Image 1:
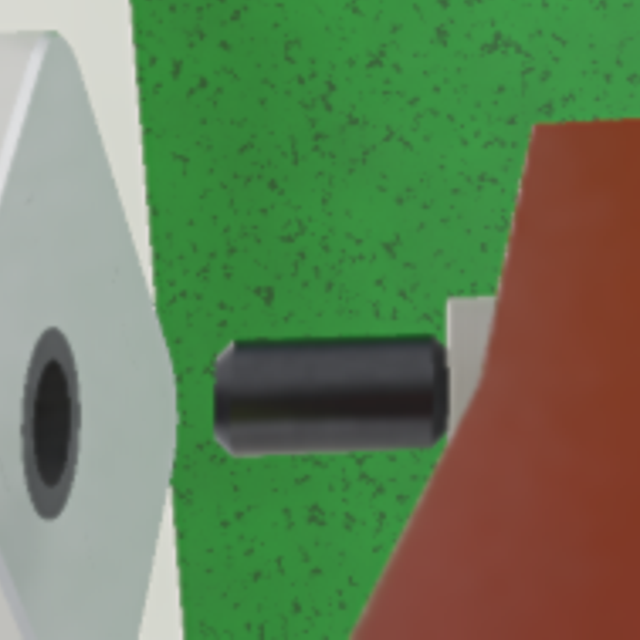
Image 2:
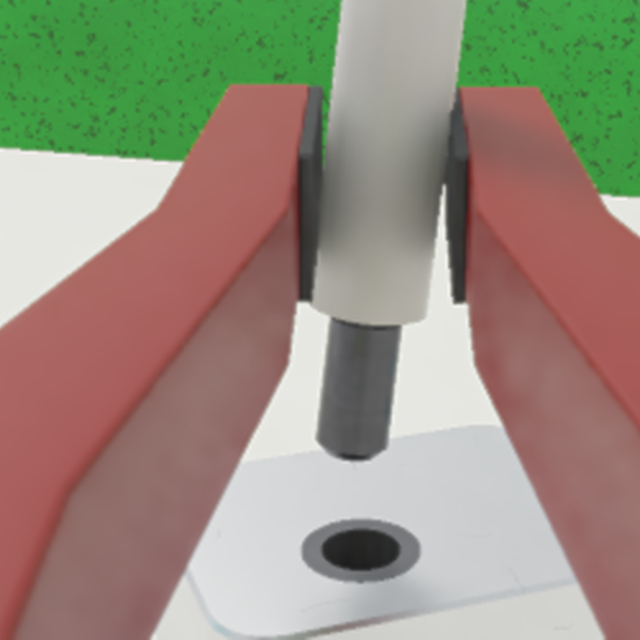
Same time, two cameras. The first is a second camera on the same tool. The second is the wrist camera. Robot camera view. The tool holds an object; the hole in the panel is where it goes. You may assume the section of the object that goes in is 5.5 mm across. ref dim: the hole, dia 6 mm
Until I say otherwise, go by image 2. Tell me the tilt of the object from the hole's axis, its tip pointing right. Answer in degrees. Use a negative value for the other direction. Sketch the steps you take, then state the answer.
Tip at [350, 452]
30 mm back along its center line: [398, 51]
If it were straight, that would be at [352, 59]
The difference has a component of 46.3 px right
At about 14.1 px/mm, that's 46.3 / 14.1 = 3.3 mm
Its back end leans asin(3.3 / 30) = 6° that way, so its tip points left
=> -6
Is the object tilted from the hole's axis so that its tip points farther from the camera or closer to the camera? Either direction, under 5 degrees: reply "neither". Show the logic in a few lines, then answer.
If it were straight, the object would be seen about 63° from end-on
It's seen about 70° from end-on
Its back end leans 70 - 63 = 7° farther from the camera, so its tip points closer to the camera
=> closer
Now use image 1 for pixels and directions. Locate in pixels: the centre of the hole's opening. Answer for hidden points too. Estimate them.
[51, 423]
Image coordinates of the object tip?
[216, 398]
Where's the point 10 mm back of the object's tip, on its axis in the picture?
[427, 391]
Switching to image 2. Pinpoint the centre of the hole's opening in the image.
[361, 550]
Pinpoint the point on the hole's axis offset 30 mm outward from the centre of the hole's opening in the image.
[363, 168]
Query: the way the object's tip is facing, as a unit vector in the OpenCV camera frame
[-0.12, 0.99, 0.10]
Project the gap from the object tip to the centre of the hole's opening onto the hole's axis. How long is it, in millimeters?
8.0 mm
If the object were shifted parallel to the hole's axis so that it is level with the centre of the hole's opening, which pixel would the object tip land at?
[349, 550]
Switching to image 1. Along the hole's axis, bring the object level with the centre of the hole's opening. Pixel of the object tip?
[48, 408]
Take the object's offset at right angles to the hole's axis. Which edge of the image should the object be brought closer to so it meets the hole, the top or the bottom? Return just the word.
bottom
